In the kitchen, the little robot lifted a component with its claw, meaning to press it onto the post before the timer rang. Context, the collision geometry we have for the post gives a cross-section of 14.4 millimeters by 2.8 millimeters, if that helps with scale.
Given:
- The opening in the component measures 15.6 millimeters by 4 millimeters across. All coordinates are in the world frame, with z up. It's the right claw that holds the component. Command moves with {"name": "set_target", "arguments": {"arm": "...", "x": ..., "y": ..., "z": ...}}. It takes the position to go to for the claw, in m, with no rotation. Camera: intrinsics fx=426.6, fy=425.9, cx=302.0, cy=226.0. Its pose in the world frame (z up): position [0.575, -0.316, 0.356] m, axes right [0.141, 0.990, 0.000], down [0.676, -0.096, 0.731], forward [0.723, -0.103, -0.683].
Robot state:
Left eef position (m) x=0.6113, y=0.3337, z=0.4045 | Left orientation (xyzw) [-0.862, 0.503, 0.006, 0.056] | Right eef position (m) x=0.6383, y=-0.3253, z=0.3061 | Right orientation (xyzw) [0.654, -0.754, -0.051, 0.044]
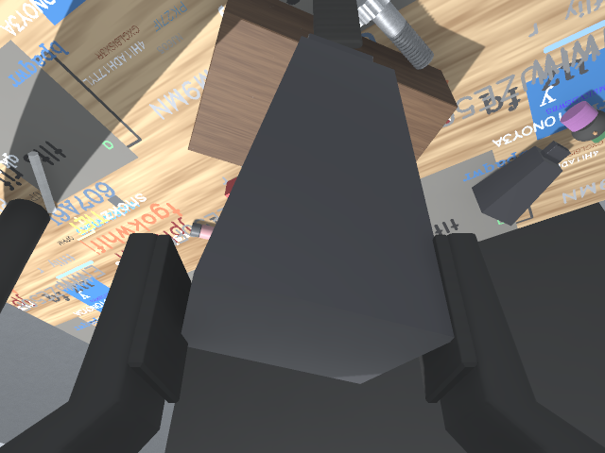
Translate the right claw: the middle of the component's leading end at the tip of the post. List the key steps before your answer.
Now at x=0.6383, y=-0.3253, z=0.3061
Move by x=0.0020, y=0.0007, z=-0.0103
x: 0.6383 + 0.0020 = 0.6403
y: -0.3253 + 0.0007 = -0.3246
z: 0.3061 - 0.0103 = 0.2958
Answer: {"name": "set_target", "arguments": {"arm": "right", "x": 0.6403, "y": -0.3246, "z": 0.2958}}

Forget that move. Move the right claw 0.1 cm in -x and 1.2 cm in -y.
{"name": "set_target", "arguments": {"arm": "right", "x": 0.6373, "y": -0.3373, "z": 0.3061}}
